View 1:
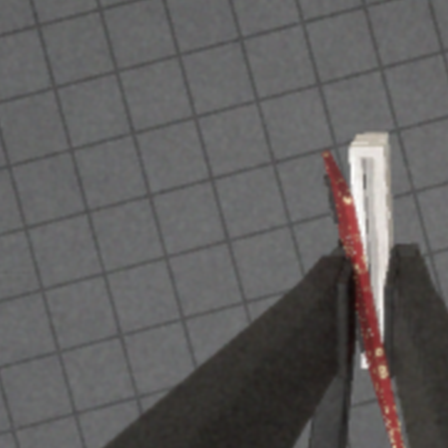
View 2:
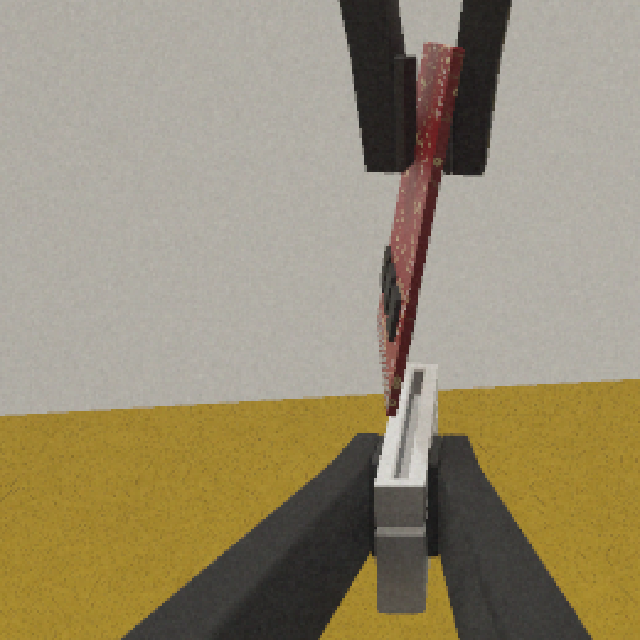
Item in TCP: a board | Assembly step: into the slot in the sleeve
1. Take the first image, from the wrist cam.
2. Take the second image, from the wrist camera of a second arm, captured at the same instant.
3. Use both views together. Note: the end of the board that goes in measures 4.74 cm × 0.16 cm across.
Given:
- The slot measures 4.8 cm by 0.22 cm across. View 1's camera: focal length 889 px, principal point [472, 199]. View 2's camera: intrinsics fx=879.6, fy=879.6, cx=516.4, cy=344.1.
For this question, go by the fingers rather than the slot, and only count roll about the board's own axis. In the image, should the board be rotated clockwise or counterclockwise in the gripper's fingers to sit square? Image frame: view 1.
clockwise
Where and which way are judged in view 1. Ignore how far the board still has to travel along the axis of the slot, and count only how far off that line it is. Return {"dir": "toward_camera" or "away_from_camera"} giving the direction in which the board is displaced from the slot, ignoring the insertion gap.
{"dir": "toward_camera"}
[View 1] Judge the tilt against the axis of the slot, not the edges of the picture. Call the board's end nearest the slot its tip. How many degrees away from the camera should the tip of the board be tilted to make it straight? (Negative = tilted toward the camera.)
-4.3°
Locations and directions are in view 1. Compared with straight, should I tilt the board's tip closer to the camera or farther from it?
Closer to the camera.
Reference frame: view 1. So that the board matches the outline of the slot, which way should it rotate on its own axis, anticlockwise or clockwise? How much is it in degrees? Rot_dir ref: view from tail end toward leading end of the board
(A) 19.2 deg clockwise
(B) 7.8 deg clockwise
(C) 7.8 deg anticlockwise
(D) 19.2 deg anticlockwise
B
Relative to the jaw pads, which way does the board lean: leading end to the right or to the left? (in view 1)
left
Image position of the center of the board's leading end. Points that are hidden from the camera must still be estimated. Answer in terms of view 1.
[346, 254]
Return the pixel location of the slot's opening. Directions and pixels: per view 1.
[372, 260]
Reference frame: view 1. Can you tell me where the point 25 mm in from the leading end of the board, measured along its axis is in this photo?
[358, 285]
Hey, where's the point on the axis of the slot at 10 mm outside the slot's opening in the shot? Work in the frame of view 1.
[369, 272]
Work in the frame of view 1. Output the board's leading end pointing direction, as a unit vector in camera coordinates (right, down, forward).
[-0.22, -0.18, 0.96]
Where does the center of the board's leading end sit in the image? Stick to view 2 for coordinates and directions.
[384, 363]
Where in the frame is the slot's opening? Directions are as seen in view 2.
[411, 415]
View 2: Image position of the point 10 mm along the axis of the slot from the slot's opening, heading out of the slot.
[410, 363]
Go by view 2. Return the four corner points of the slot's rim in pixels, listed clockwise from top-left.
[413, 368], [424, 368], [408, 477], [393, 477]
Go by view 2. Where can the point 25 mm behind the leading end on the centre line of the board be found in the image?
[408, 229]
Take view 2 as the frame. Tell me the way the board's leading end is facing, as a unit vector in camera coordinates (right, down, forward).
[-0.21, 0.93, 0.30]
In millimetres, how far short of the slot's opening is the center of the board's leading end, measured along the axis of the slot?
8.5 mm
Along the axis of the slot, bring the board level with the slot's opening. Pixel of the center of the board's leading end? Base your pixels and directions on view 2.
[385, 406]
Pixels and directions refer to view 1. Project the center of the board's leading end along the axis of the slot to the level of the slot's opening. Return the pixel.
[350, 244]
